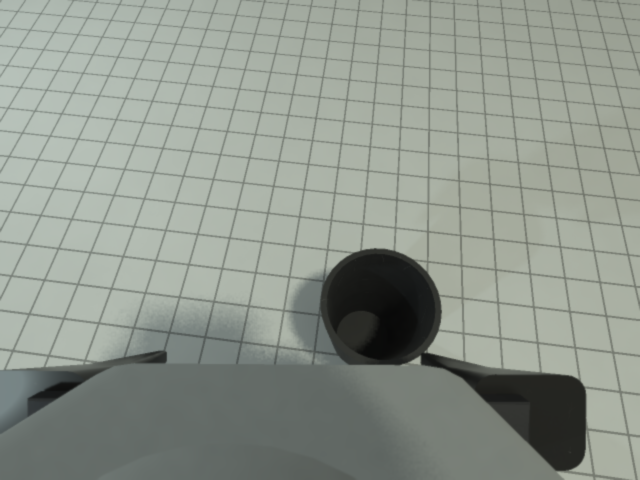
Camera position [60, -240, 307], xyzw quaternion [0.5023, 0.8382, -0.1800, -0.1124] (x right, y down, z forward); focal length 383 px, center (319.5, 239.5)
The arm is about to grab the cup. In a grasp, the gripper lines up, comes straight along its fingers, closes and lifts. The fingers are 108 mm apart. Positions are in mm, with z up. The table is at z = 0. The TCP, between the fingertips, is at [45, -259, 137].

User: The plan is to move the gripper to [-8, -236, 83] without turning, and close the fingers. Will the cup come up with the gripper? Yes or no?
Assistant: Yes
